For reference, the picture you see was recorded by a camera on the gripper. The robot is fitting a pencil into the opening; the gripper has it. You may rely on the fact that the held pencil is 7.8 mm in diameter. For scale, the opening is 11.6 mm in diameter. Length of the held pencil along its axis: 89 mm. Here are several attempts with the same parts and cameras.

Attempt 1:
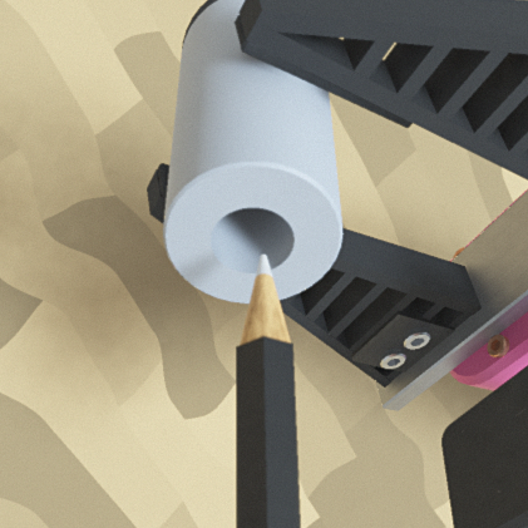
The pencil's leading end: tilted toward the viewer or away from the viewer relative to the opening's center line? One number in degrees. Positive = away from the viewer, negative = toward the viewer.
-7

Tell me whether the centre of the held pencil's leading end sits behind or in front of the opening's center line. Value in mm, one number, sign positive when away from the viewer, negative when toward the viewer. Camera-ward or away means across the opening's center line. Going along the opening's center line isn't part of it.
-3

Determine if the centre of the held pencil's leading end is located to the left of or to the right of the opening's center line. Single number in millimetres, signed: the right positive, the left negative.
1

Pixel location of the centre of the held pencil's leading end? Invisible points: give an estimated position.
(263, 256)

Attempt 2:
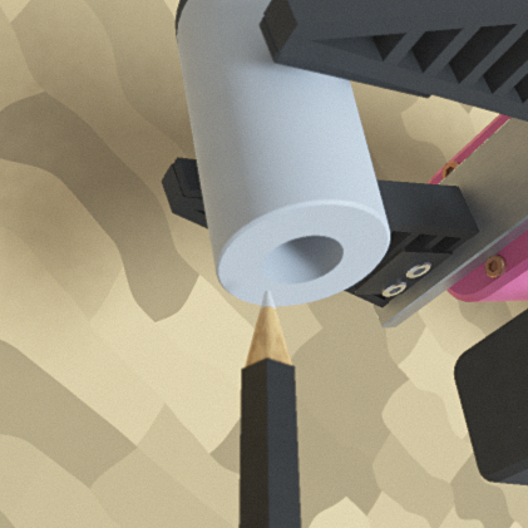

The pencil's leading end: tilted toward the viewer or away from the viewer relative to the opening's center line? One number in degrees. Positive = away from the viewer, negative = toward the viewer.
16

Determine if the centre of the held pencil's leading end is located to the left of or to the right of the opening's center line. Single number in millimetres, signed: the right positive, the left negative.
-6

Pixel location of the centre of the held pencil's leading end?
(267, 292)

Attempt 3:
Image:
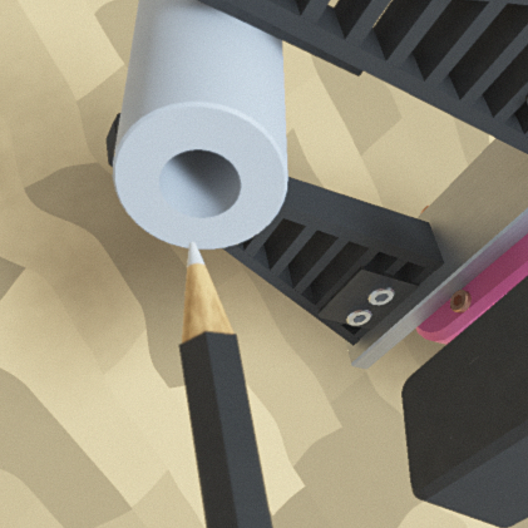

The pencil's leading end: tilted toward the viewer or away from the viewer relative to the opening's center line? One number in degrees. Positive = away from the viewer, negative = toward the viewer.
-8

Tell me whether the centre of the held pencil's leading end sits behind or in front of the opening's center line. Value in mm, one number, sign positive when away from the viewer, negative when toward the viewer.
-4

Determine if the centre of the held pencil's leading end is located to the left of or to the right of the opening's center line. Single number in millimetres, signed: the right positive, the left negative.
-1

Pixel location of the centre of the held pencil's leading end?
(192, 244)

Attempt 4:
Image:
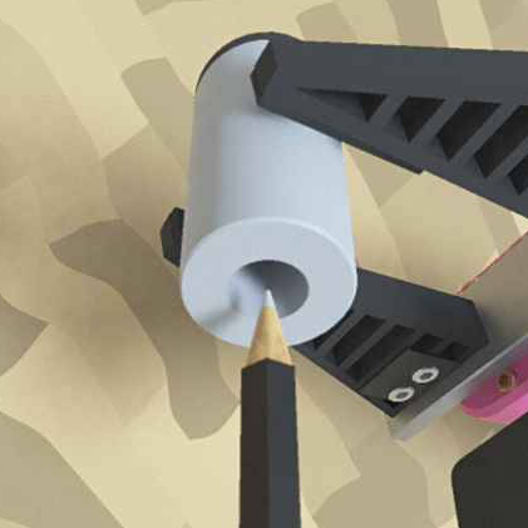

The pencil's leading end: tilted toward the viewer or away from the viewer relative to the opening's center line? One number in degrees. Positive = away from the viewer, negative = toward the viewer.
0

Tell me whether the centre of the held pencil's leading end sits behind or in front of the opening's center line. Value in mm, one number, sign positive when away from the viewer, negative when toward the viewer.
0

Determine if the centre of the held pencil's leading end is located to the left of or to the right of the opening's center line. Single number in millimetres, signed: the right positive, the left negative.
0

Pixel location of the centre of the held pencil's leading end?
(267, 292)

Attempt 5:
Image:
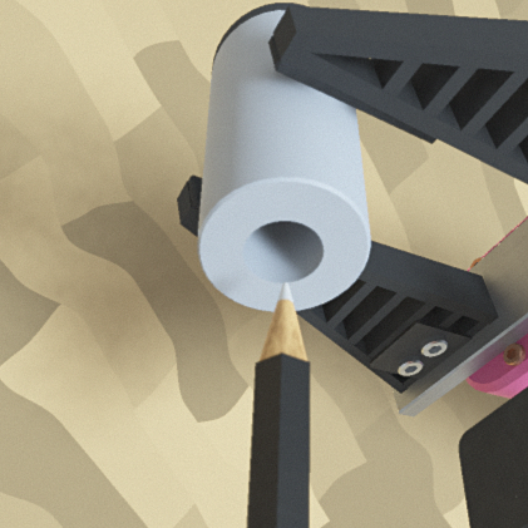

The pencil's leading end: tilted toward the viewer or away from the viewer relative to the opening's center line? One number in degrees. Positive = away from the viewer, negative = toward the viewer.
-1

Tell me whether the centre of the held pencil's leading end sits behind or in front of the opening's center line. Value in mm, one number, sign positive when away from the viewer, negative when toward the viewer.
-1

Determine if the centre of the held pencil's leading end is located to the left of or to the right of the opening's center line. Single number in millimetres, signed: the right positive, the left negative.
0

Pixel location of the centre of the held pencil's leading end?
(285, 284)

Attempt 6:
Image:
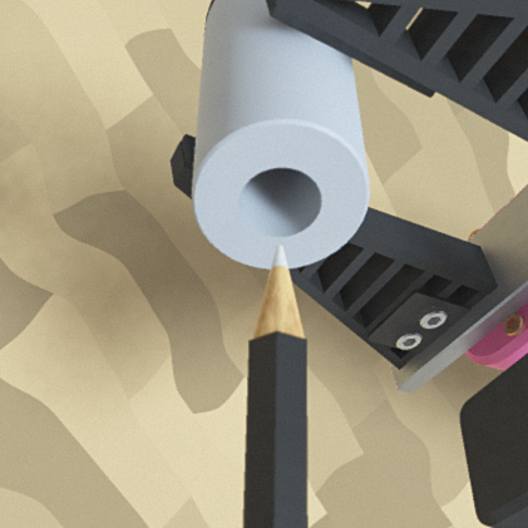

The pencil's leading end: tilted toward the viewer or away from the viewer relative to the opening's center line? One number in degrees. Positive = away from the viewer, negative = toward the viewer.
-9

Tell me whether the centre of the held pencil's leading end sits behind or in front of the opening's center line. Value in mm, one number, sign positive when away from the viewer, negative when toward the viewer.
-2

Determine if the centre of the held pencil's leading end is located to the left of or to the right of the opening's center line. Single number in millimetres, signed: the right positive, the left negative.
0

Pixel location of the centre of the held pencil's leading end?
(279, 247)

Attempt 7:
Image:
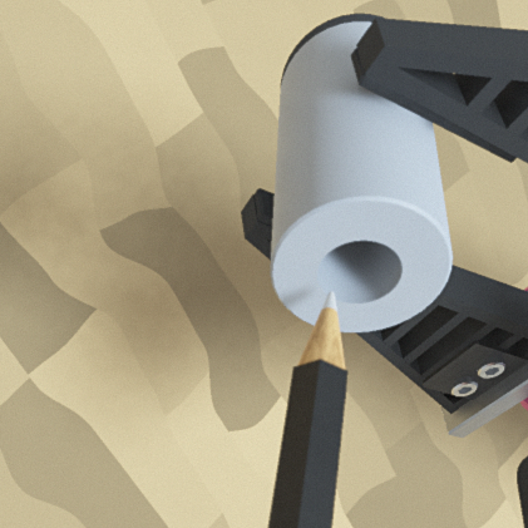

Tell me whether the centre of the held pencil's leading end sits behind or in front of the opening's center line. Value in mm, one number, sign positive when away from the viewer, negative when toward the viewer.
1

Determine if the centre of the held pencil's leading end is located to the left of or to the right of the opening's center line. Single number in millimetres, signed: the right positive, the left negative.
-4

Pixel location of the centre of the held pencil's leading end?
(331, 293)

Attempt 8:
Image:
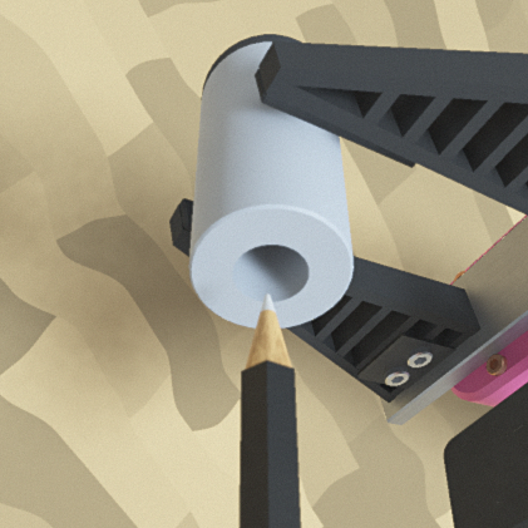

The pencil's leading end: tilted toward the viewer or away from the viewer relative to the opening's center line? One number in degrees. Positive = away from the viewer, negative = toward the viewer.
1

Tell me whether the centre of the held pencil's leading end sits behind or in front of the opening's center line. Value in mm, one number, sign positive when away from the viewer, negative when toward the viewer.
-4

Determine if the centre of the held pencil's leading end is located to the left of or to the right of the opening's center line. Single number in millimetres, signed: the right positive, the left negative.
-1

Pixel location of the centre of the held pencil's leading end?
(267, 296)
